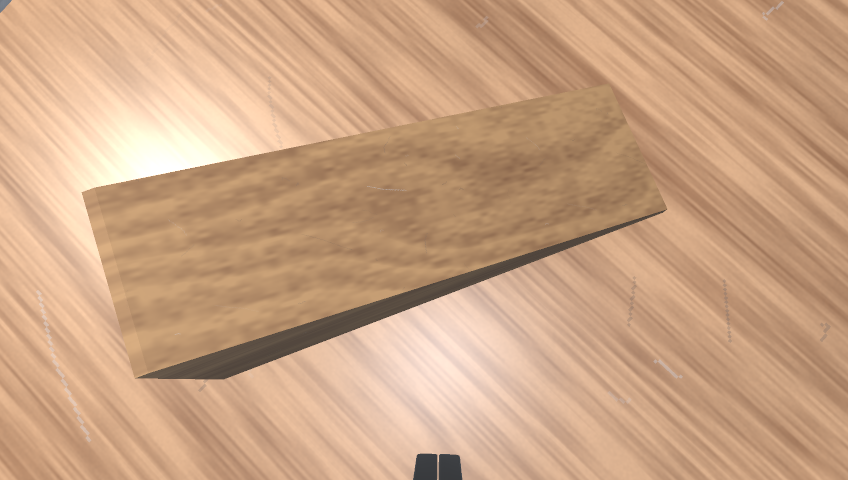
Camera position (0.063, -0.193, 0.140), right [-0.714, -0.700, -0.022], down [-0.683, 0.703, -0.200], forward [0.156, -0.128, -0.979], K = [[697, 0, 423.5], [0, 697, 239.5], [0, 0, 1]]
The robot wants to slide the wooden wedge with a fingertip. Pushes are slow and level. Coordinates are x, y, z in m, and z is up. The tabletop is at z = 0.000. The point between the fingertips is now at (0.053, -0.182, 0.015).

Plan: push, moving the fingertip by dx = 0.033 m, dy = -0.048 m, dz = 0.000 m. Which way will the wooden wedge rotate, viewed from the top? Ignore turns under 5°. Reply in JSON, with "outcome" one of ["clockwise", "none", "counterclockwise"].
{"outcome": "counterclockwise"}

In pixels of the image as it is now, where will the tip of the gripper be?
(493, 149)

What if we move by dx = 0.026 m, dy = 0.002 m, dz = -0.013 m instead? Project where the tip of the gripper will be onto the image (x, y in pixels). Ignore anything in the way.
(334, 369)

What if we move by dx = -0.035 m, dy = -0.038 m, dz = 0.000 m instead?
(737, 452)

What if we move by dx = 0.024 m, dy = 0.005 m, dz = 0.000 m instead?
(321, 388)

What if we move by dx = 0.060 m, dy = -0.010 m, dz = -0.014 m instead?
(266, 212)
